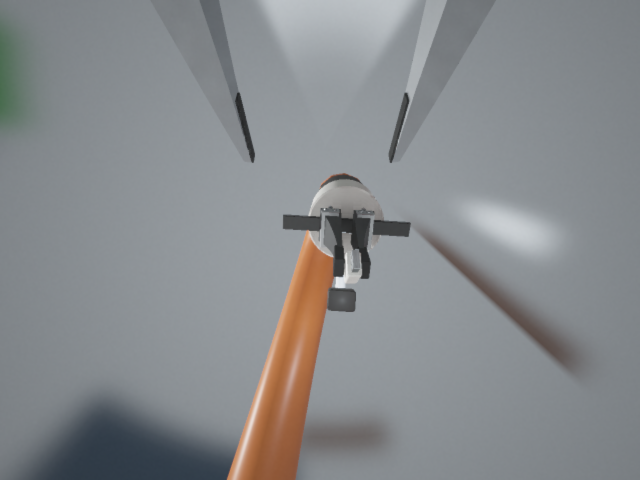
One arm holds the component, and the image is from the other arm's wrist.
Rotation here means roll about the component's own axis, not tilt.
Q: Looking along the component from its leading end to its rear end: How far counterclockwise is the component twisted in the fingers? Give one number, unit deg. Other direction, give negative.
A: 6
